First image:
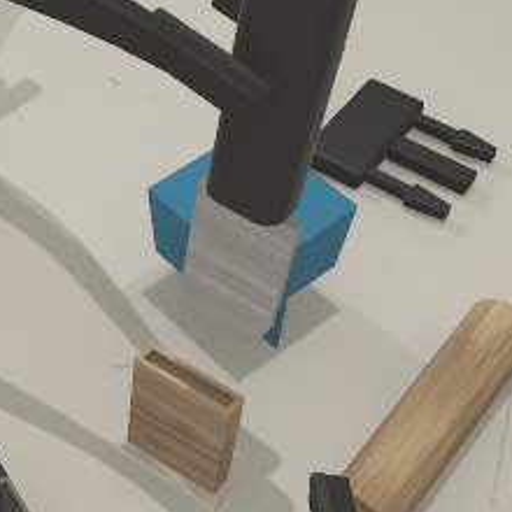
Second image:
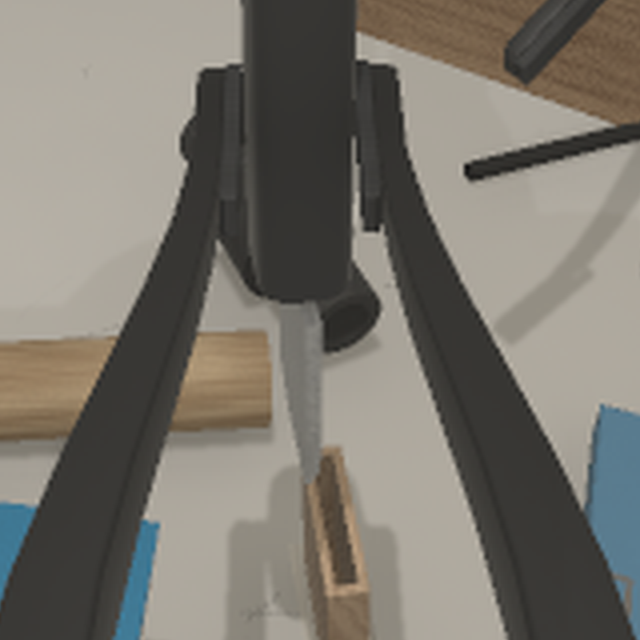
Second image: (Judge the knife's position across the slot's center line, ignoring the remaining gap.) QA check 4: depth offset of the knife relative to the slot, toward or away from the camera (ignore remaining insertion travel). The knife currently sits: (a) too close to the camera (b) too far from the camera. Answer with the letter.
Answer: b
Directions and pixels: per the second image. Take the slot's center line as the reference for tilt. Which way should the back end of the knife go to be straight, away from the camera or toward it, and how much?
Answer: Toward the camera, 3.4 degrees.
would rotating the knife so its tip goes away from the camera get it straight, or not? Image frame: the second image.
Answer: yes
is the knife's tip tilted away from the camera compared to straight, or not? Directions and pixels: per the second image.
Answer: no
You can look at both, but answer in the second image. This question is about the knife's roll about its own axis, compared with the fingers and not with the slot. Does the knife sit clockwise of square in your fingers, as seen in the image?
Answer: No
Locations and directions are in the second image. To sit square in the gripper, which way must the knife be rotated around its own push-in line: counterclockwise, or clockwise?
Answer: It must be rotated clockwise, by 9.6 degrees.
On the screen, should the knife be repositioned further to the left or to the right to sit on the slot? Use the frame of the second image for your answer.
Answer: It should be repositioned further to the right.
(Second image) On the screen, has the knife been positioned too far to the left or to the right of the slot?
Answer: It has been positioned too far to the left.
